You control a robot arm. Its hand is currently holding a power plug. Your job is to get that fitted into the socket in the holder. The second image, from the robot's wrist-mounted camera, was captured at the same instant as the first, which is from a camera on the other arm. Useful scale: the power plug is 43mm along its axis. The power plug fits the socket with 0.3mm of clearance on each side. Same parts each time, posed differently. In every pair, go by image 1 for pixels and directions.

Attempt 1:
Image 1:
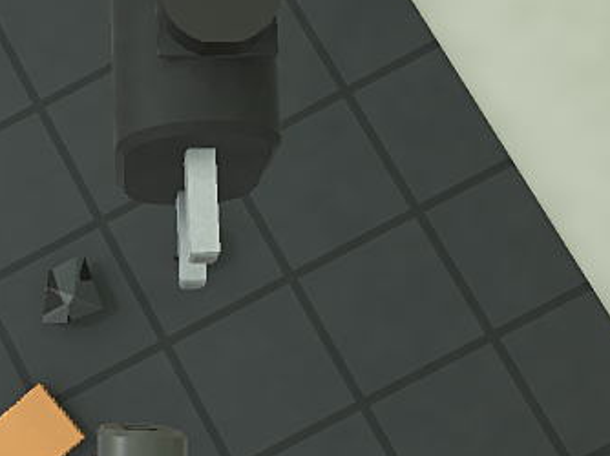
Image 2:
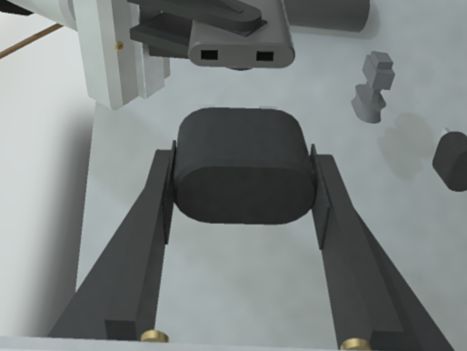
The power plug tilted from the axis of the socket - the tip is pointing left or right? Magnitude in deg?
right, 3°
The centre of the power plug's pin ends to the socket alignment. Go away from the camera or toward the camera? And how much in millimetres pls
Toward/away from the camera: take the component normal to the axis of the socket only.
toward, 1 mm
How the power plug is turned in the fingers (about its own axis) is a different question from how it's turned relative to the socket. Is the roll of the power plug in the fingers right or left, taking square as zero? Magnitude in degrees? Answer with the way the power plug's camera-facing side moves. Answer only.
left, 2°
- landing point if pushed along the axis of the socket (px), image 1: (195, 428)

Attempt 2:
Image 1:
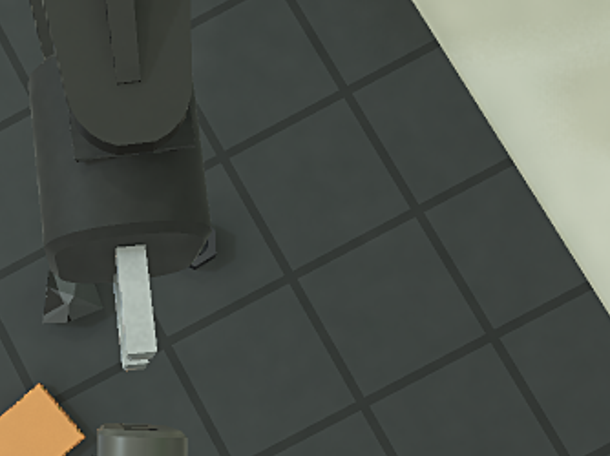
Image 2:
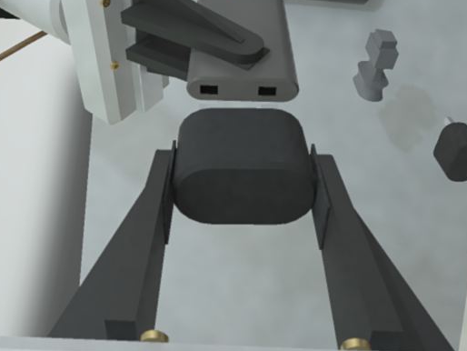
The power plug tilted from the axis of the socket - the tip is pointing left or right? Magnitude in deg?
right, 8°
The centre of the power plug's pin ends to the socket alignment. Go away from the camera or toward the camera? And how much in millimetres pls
0 mm
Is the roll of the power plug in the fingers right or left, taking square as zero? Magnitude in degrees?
0°
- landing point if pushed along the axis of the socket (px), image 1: (137, 427)

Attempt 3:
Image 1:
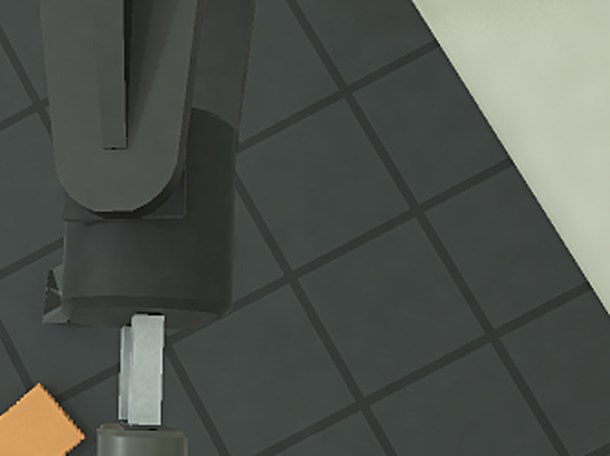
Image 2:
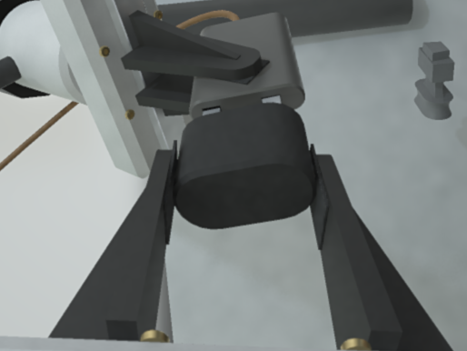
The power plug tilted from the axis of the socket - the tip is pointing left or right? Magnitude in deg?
left, 1°
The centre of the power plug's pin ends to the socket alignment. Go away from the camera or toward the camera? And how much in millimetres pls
0 mm
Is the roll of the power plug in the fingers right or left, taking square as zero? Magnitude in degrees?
right, 17°
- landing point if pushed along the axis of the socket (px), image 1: (137, 427)
